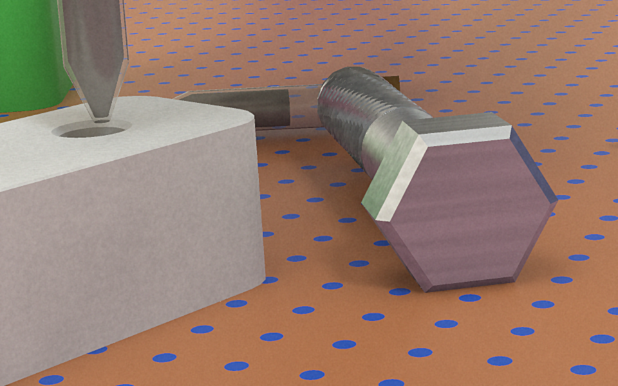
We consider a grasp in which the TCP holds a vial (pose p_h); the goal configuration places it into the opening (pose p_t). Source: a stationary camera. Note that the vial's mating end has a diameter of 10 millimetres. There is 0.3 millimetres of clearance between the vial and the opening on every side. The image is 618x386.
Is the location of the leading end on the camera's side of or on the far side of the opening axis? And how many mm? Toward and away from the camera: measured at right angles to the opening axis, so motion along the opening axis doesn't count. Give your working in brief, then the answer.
Leading end at [101, 121], opening at [91, 128]
Gap along the axis ≈ 1.3 mm
Pushed straight in, it lands at [102, 129]
Its miss has a component of 2.3 px towards the camera
Scale that way ≈ 1.37 px/mm
Offset = 2.3 / 1.37 = 1.7 mm
Final answer: camera's side, 1.7 mm
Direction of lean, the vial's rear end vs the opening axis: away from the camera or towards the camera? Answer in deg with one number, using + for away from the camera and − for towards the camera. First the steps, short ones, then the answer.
If it were straight, the vial would be seen about 78° from end-on
It's seen about 79° from end-on
Its rear end leans 79 - 78 = 1° away from the camera, so its leading end points towards the camera
Final answer: 1
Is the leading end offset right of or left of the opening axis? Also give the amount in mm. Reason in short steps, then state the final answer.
Leading end at [101, 121], opening at [91, 128]
Gap along the axis ≈ 1.3 mm
Pushed straight in, it lands at [102, 129]
Its miss has a component of 10.5 px right
Scale that way ≈ 6.56 px/mm
Offset = 10.5 / 6.56 = 1.6 mm
Final answer: right, 1.6 mm
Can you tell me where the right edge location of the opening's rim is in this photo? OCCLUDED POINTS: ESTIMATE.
[125, 125]
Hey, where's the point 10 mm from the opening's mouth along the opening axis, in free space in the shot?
[85, 64]
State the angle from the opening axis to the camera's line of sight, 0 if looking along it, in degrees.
78 degrees
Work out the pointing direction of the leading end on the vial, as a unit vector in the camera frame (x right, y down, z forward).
[0.05, 0.97, 0.25]
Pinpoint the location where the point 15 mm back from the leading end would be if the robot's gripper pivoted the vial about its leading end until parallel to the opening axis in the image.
[92, 24]
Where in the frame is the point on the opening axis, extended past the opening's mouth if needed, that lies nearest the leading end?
[91, 120]
